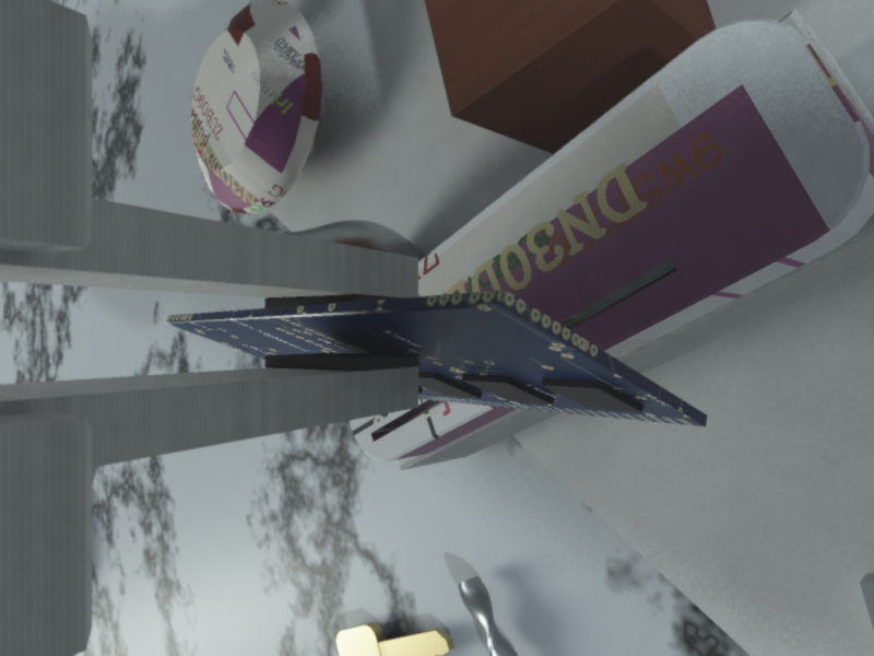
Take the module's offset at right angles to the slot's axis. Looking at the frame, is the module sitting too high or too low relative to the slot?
Too low

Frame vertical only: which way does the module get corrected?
Toward the top

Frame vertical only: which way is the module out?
Toward the bottom

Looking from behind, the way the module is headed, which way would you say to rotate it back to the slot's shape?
Counterclockwise.

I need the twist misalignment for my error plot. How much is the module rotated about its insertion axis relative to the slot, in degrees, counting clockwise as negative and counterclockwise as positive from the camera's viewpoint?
-26.2°

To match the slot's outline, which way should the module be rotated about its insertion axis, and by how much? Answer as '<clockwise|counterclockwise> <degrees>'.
counterclockwise 26.2

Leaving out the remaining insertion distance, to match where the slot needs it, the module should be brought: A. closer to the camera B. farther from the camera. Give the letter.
B

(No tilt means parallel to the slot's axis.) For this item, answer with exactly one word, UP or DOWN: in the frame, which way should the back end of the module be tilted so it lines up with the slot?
DOWN

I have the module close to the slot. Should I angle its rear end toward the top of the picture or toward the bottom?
Bottom

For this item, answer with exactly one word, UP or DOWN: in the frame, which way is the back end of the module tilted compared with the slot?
UP
